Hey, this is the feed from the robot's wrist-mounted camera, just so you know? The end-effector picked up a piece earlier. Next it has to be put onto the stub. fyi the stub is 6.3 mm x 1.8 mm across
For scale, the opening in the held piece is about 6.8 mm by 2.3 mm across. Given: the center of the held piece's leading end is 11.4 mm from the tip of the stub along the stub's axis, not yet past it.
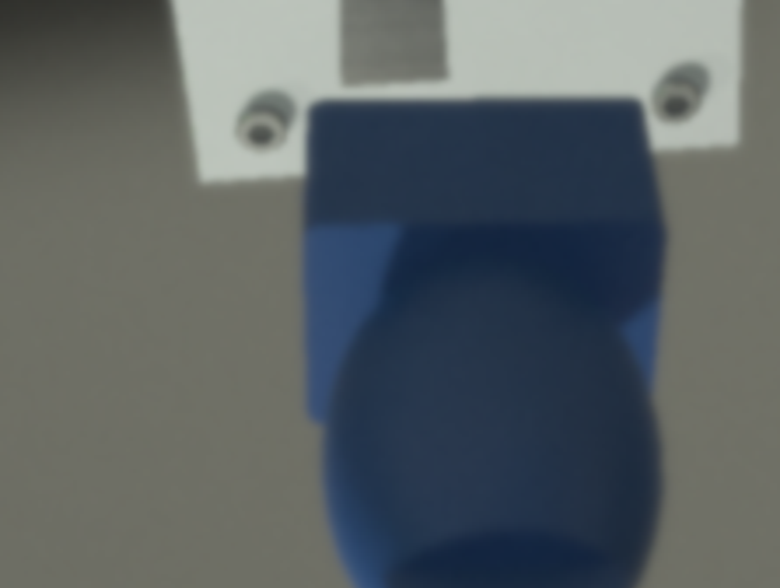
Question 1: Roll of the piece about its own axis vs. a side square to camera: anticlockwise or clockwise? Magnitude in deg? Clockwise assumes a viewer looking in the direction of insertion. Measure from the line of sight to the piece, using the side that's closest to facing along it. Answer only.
Clockwise, 4 degrees
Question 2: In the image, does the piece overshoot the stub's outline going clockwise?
Yes.
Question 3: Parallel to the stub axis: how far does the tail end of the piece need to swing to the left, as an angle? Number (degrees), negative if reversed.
0
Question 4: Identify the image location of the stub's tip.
[394, 72]
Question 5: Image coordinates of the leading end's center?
[474, 193]
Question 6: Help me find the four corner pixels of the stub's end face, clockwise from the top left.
[338, 63], [447, 56], [449, 80], [341, 88]
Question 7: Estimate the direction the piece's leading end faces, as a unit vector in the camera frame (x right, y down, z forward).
[-0.10, -0.58, 0.81]
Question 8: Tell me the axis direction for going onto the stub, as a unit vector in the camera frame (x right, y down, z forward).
[-0.10, -0.58, 0.81]
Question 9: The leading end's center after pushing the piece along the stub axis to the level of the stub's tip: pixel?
[465, 70]
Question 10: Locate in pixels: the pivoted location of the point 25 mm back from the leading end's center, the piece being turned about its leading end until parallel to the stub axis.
[499, 544]
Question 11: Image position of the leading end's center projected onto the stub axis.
[397, 195]
